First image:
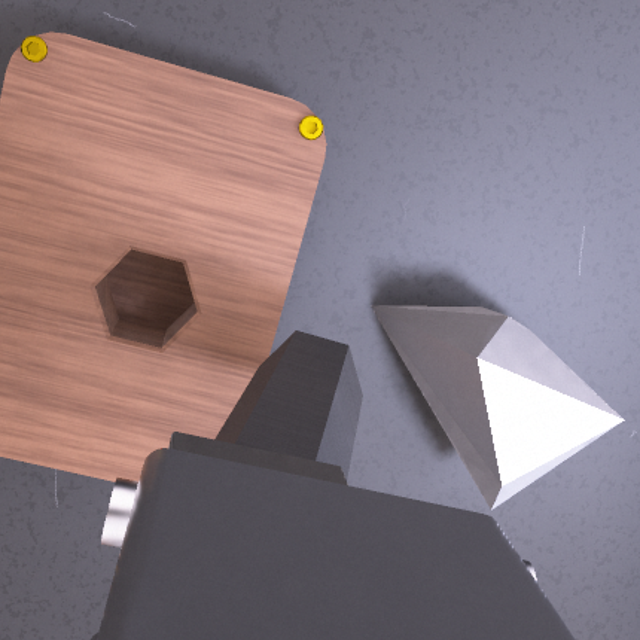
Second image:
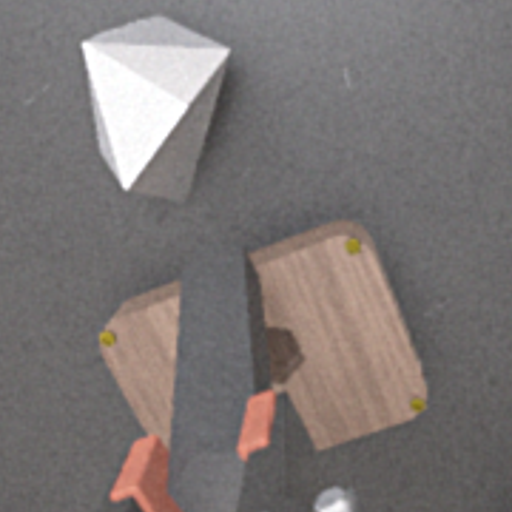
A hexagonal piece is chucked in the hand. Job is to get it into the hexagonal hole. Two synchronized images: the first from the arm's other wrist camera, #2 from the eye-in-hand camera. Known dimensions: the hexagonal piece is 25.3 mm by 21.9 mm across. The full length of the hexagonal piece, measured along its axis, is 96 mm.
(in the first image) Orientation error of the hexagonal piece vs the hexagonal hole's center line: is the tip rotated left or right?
right
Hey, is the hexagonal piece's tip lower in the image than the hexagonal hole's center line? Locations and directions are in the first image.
yes
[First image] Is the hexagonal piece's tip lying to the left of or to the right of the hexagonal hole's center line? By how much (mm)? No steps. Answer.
40 mm right
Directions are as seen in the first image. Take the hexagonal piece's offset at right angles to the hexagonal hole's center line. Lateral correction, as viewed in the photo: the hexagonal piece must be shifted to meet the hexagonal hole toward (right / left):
Left
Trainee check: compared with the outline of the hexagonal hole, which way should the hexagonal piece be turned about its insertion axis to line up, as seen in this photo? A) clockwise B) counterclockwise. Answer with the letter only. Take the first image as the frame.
A
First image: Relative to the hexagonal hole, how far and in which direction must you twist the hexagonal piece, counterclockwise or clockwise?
Twist it 2° clockwise.
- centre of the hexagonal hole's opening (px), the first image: (146, 300)
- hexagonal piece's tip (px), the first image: (310, 380)
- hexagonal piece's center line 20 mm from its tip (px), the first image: (299, 411)
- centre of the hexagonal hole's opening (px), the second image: (269, 356)
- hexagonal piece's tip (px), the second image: (221, 273)
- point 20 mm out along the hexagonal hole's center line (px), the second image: (263, 381)
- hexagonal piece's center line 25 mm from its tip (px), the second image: (222, 315)
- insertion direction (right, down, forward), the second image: [0.00, -0.38, 0.93]
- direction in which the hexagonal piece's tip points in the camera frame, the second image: [-0.15, -0.53, 0.84]
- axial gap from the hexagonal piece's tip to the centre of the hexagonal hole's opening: 23 mm
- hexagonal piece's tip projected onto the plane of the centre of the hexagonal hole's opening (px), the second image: (231, 252)
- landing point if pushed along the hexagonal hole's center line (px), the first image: (301, 353)
